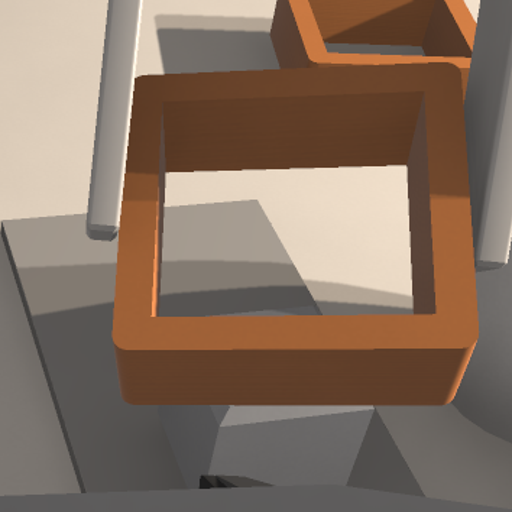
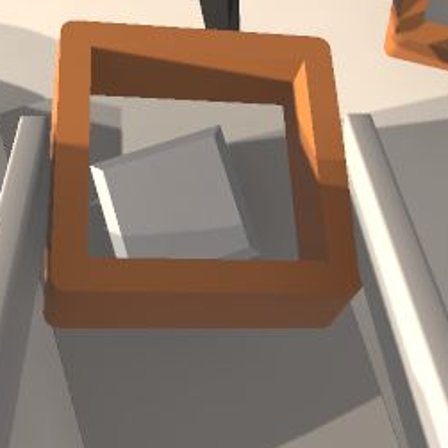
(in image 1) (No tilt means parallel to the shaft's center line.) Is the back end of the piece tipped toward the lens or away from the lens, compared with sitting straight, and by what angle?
Toward the lens, 20°
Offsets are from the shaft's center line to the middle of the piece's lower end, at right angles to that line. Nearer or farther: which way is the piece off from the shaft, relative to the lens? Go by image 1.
Nearer
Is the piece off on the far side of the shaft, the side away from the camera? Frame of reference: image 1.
No
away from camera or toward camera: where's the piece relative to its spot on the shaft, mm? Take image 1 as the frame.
toward camera, 1.1 mm
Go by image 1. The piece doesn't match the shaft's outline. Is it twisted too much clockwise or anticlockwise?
clockwise
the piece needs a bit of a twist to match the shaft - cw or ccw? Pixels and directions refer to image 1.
ccw
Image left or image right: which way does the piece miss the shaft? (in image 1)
Image left
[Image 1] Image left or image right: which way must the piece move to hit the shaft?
Image right
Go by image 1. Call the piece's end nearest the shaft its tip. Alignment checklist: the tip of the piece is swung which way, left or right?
right
